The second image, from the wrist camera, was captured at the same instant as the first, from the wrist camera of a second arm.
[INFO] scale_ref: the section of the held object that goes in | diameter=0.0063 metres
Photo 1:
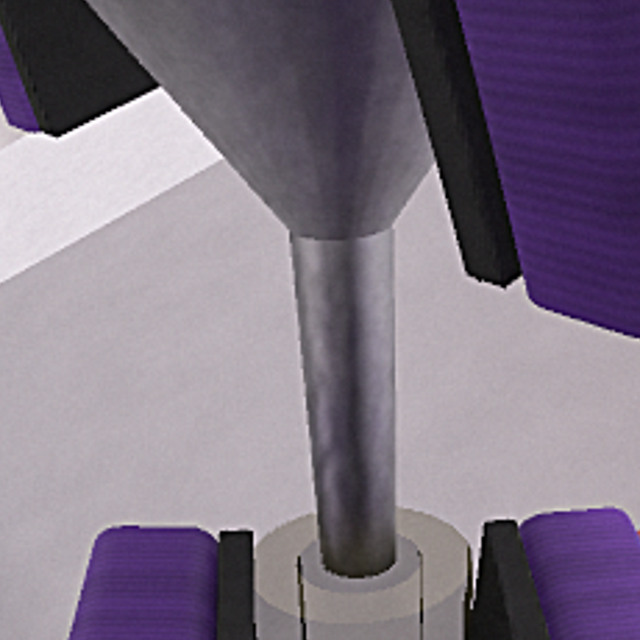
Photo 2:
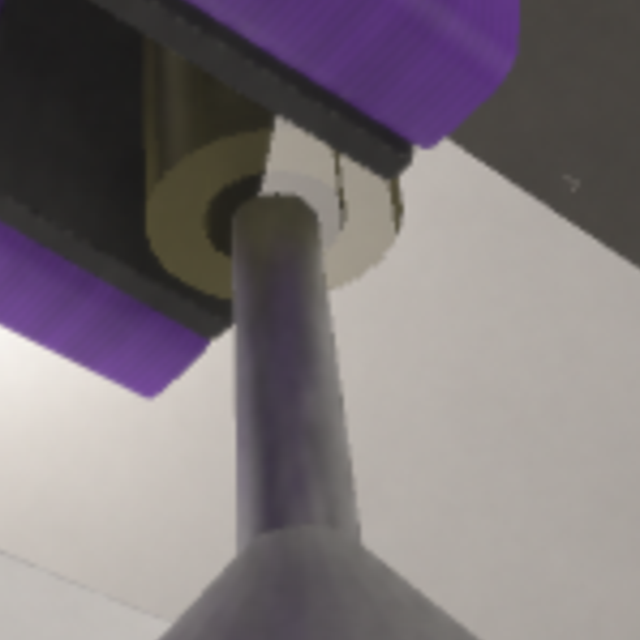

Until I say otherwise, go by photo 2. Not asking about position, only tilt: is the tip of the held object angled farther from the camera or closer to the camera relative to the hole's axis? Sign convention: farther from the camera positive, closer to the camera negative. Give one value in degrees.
0
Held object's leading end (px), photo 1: (359, 558)
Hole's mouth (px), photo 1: (359, 560)
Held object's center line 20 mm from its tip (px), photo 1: (343, 276)
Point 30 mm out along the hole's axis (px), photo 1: (333, 117)
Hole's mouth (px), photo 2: (274, 220)
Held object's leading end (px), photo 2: (274, 222)
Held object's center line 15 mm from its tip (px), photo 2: (290, 428)
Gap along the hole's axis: 0.2 mm
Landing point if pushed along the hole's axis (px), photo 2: (274, 220)
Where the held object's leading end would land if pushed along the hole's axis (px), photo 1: (359, 560)
